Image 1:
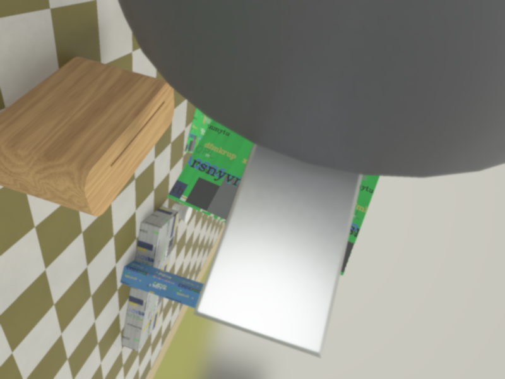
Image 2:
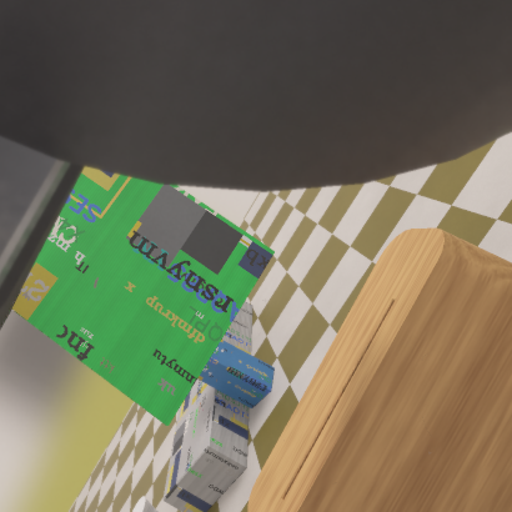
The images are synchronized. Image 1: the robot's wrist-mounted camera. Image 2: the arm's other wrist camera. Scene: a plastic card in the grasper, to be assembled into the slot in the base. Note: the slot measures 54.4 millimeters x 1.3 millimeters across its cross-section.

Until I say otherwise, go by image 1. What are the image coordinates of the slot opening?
(140, 130)
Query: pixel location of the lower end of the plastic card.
(194, 149)
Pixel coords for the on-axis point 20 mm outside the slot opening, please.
(178, 141)
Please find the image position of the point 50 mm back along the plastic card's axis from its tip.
(289, 188)
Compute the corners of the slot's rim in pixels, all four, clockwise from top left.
(163, 101), (164, 103), (112, 165), (112, 163)
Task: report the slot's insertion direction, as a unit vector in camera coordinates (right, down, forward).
[-0.95, -0.29, 0.10]
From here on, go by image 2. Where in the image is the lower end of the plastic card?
(224, 335)
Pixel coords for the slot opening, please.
(337, 400)
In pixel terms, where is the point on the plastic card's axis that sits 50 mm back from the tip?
(59, 217)
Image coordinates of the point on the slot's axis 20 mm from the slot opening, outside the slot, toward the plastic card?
(258, 357)
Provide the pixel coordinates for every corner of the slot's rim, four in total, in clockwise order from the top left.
(389, 303), (392, 303), (285, 496), (283, 494)
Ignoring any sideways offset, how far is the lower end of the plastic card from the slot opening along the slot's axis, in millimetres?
29.2 mm
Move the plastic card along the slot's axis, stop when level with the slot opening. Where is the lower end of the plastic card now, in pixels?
(337, 395)
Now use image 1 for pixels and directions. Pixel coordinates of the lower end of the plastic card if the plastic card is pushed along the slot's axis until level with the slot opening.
(140, 133)
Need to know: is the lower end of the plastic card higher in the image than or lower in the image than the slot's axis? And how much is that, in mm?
Lower, 1.5 mm
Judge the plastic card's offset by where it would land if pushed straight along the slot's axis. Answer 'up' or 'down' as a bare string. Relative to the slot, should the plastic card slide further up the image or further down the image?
up
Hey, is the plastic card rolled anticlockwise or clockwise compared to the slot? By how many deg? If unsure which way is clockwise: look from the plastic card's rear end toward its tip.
Anticlockwise, 21°
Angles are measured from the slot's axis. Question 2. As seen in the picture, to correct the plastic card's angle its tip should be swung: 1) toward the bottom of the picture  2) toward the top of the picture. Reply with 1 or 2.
1
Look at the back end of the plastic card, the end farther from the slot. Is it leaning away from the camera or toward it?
Toward it
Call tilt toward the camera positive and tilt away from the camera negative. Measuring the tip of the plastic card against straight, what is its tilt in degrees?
-5°
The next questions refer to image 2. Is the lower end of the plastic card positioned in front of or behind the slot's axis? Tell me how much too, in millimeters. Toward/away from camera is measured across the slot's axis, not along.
Behind, 1.2 mm
